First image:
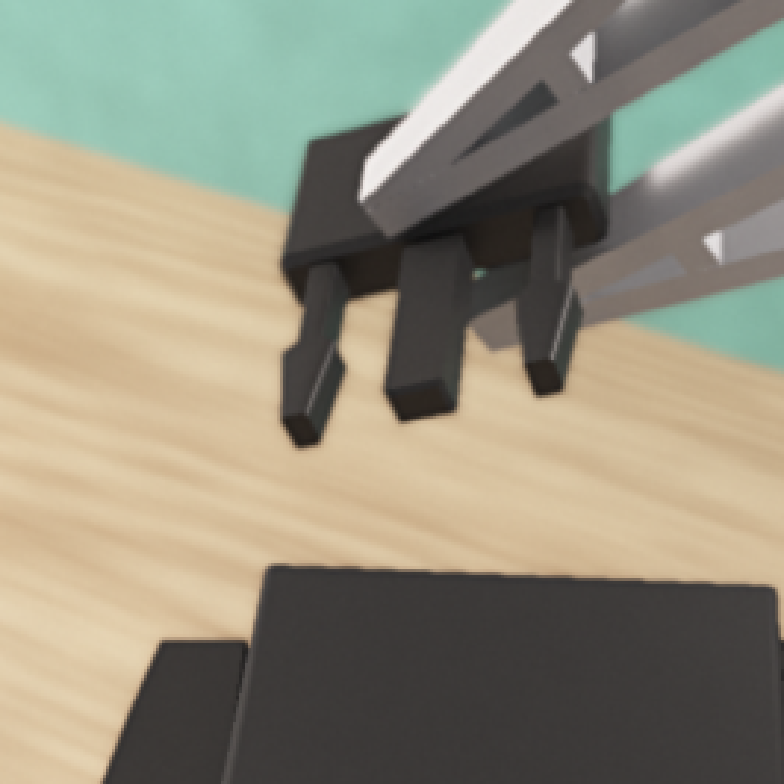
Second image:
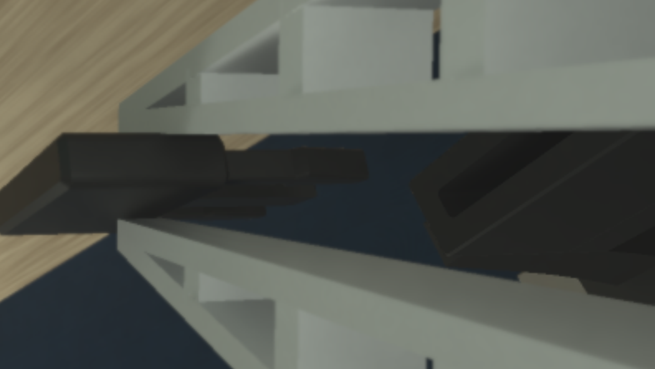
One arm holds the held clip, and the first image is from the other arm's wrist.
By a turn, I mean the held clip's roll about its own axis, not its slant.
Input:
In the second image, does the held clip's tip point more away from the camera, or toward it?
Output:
Away
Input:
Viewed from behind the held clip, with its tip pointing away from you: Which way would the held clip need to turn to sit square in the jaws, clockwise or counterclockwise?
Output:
Clockwise
